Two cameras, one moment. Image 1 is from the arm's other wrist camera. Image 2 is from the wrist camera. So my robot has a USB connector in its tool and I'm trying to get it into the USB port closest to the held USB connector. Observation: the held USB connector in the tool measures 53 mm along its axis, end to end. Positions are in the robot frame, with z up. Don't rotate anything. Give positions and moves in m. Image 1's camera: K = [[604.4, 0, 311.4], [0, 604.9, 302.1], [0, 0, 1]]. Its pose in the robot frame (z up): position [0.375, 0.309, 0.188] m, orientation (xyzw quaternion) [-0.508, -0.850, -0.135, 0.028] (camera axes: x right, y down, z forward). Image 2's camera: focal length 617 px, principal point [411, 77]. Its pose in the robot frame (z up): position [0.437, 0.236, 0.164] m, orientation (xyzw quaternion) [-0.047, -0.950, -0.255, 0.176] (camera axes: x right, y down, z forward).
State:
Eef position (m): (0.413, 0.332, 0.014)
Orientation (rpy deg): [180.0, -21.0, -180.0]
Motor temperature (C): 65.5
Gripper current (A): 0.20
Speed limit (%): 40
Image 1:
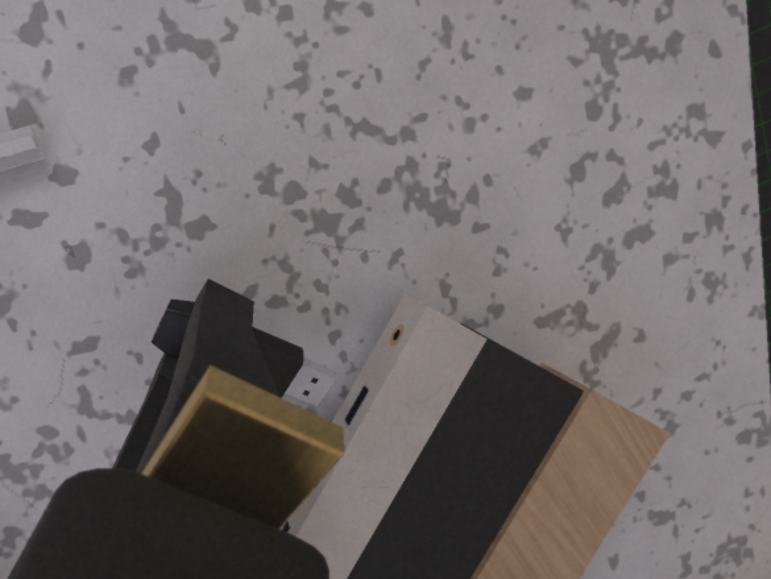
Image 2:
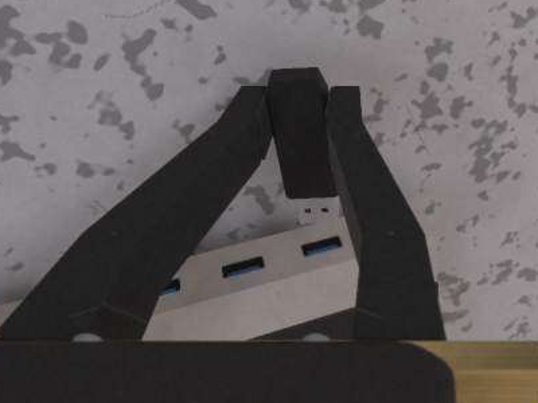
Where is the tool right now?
(0.413, 0.332, 0.014)

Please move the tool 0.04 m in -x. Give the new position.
(0.373, 0.332, 0.014)

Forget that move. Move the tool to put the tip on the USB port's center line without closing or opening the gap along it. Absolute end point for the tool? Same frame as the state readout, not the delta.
(0.413, 0.332, 0.015)
